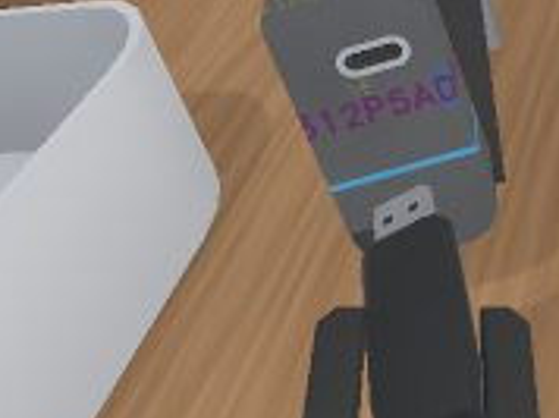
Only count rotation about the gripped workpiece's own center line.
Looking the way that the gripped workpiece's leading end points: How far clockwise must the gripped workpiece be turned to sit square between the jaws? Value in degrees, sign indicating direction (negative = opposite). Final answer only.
27

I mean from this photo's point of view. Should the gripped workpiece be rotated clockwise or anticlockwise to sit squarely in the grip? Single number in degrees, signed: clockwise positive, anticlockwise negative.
27
